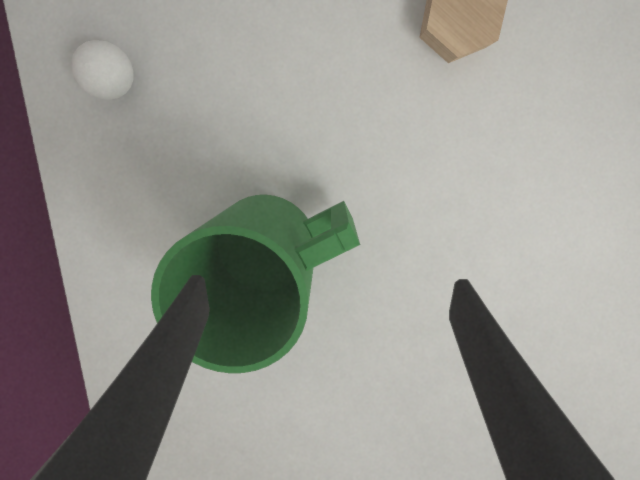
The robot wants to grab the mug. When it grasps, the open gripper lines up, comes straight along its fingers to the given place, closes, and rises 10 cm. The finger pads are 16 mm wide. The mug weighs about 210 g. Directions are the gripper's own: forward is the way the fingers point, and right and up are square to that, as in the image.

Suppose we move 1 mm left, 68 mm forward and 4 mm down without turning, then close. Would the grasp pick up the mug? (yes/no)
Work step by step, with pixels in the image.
Open fingertips: (245, 212) and (409, 214)
Their height above the table: 82 mm
Way in: a finger hits the mug at (236, 235).
Answer: no
